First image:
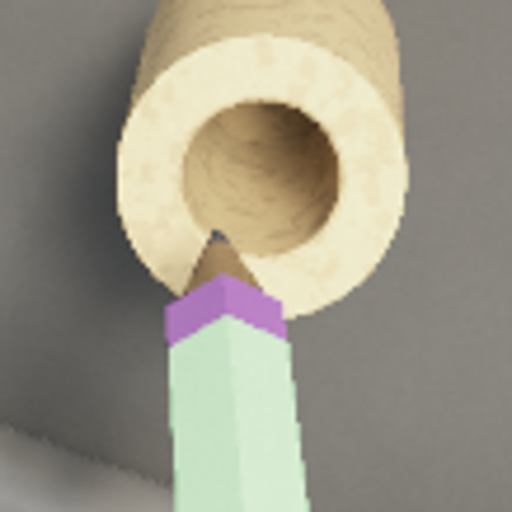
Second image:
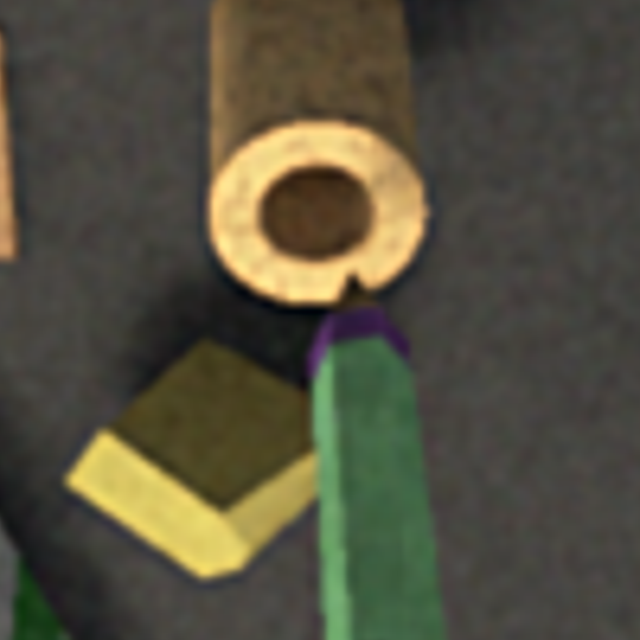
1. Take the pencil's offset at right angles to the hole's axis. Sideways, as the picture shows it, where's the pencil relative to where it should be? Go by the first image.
Too far left
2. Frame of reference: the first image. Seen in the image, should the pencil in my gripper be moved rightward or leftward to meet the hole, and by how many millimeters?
Rightward, 3.2 mm
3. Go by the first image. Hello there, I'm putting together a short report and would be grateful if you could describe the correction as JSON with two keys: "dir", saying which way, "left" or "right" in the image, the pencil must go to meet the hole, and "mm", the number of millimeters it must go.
{"dir": "right", "mm": 3.2}
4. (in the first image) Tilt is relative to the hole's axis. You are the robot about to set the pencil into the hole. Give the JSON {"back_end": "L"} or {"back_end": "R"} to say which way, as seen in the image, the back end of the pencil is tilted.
{"back_end": "R"}
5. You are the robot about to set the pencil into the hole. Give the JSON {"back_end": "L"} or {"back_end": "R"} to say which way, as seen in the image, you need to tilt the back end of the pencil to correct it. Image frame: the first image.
{"back_end": "L"}
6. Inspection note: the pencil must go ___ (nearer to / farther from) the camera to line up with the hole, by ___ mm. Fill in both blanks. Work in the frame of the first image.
Nearer to, 1.7 mm
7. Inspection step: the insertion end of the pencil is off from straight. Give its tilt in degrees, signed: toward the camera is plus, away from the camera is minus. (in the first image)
9°
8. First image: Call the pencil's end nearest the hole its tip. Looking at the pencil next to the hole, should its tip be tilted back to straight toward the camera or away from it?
Its tip should be tilted back away from the camera.
